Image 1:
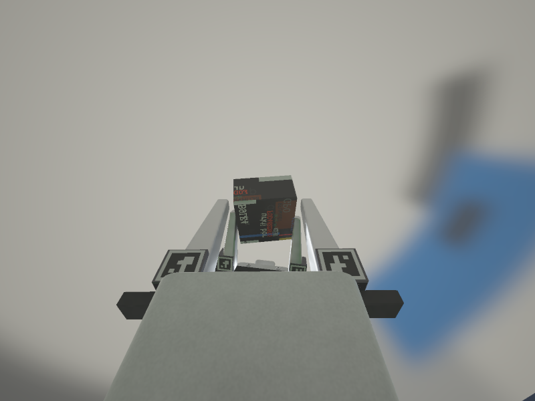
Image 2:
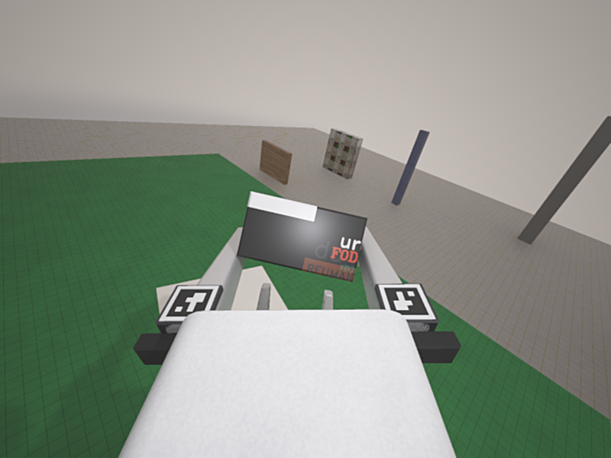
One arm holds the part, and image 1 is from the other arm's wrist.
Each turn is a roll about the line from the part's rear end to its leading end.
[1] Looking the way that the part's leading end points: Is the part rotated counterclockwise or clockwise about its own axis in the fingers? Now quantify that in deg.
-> Clockwise, 13°
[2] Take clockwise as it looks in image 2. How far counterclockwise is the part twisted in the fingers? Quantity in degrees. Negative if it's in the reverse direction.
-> -13
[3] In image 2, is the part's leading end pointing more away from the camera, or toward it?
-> Away
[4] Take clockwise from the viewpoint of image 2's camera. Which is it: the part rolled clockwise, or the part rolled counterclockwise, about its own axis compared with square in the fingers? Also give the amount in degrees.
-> Clockwise, 13°
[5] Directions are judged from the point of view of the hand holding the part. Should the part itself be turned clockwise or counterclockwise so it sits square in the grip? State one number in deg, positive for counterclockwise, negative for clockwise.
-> 13
